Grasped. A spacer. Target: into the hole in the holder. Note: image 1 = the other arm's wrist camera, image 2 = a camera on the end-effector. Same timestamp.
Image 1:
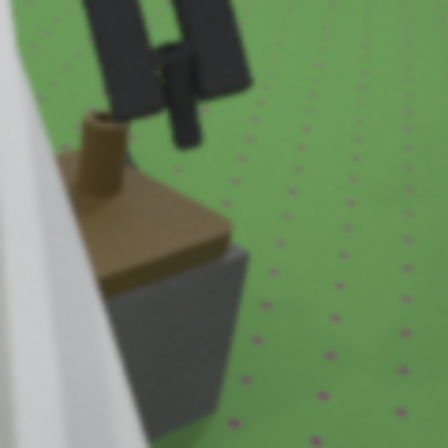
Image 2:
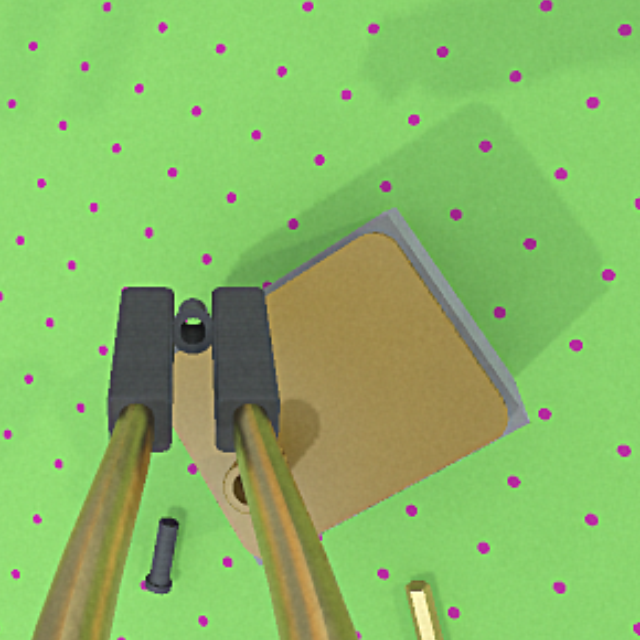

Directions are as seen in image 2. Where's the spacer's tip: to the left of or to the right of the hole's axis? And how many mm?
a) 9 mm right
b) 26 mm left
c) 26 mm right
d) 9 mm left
d

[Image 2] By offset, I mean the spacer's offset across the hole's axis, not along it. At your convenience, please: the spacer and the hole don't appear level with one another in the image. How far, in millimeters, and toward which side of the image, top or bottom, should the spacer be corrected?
Toward the bottom, 40 mm
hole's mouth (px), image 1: (107, 118)
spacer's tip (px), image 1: (188, 143)
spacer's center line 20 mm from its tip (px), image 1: (172, 53)
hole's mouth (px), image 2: (247, 489)
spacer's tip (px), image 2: (192, 313)
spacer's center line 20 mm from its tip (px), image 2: (192, 330)
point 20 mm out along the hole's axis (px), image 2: (224, 524)
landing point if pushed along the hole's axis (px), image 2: (207, 305)
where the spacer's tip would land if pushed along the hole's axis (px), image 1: (181, 193)
